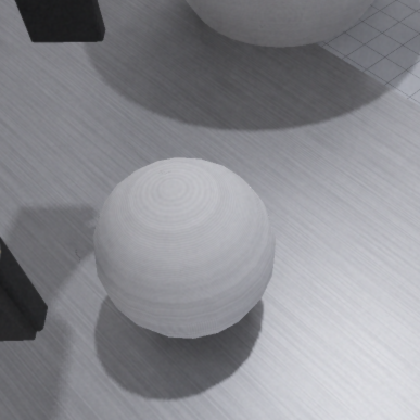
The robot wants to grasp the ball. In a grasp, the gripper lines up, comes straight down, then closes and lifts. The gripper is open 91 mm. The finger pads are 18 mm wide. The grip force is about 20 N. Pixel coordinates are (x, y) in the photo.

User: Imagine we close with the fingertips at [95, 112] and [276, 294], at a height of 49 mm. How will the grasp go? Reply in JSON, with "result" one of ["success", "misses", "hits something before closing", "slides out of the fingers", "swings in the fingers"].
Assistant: {"result": "slides out of the fingers"}
